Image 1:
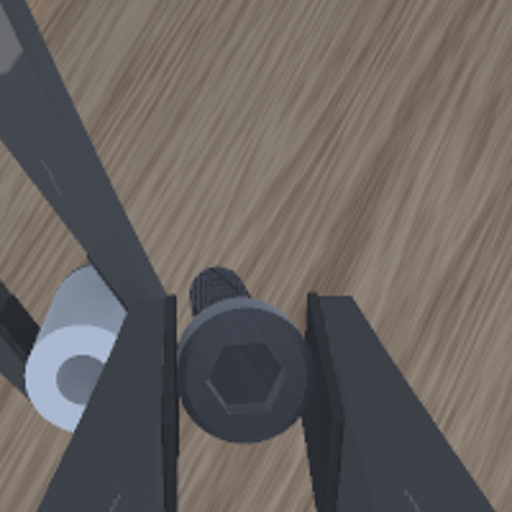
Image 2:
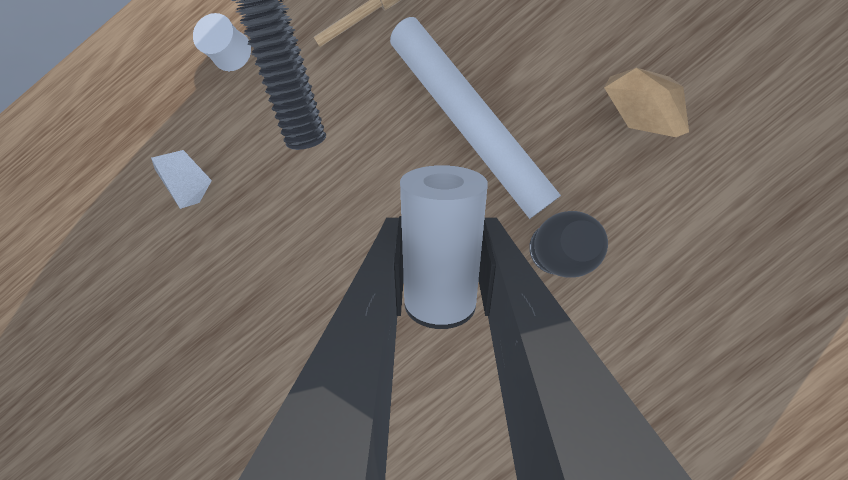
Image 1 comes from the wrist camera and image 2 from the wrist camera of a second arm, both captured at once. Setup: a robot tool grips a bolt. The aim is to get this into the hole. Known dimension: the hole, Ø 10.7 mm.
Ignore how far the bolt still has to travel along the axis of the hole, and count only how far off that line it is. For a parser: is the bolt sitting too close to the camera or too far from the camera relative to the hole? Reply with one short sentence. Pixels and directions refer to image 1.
It is too close to the camera.
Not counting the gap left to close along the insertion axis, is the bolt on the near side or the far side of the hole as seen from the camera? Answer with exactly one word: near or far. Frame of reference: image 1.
near
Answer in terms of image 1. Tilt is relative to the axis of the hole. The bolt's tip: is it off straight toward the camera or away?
Away, by 9.9°.
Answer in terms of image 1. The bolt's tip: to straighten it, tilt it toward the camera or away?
Toward, by 9.9°.
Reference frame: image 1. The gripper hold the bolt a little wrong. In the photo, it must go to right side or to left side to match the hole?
Left side
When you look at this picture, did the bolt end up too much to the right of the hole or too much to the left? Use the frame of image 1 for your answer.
right
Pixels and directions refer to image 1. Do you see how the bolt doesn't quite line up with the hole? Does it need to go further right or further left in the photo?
It needs to go further left.
